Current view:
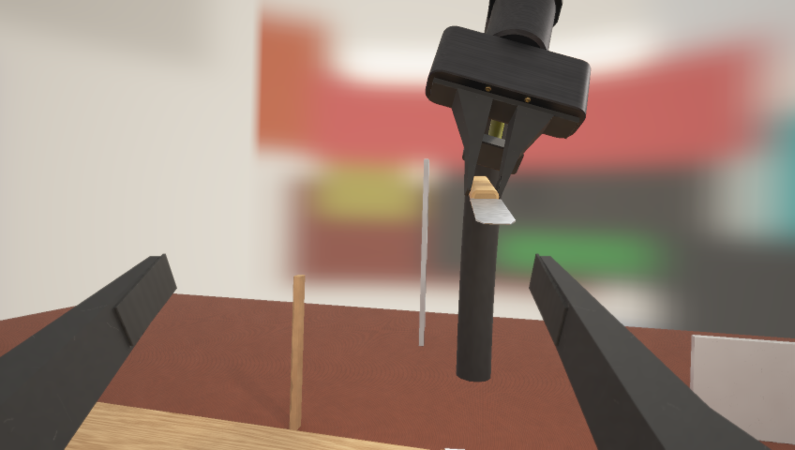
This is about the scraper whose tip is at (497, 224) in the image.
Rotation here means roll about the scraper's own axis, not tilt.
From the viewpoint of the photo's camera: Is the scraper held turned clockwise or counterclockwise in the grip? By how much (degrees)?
Counterclockwise, 15°

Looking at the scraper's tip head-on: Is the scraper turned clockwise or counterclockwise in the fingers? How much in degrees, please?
Counterclockwise, 15°

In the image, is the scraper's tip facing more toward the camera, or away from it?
Toward
